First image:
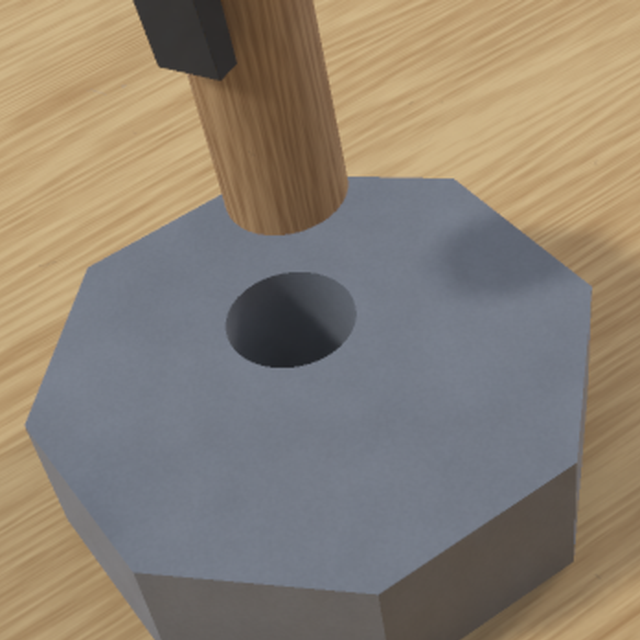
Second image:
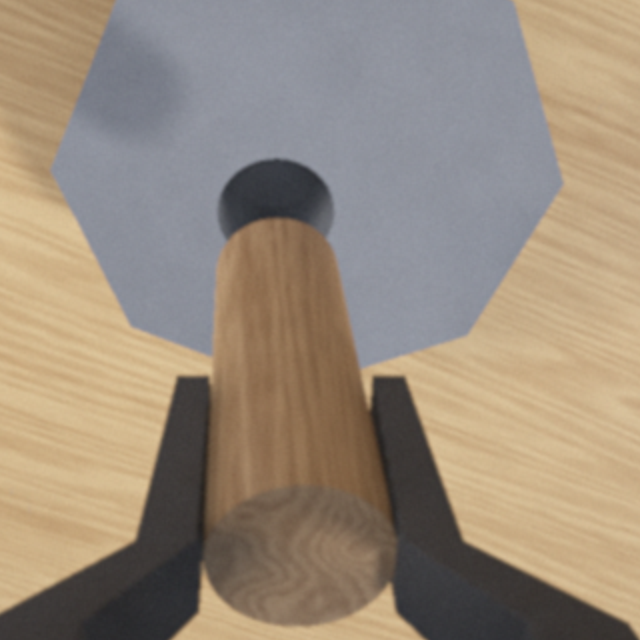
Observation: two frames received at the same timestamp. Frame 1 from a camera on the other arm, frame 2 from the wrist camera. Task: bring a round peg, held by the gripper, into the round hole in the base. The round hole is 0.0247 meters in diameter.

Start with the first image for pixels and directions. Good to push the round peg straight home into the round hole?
No. Tilt the round peg's rear end 2 deg right, pivoting on its leading end. Shift the round peg 4 mm left and 3 mm farther from the camera. Then push it straight in.
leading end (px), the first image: [286, 191]
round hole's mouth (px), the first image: [290, 318]
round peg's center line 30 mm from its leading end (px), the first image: [250, 41]
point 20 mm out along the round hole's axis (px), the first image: [274, 239]
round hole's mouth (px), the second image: [275, 212]
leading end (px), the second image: [277, 272]
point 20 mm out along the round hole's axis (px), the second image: [277, 259]
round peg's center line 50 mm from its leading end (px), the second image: [296, 502]
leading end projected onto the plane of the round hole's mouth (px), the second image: [274, 193]
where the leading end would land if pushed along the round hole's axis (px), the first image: [311, 324]
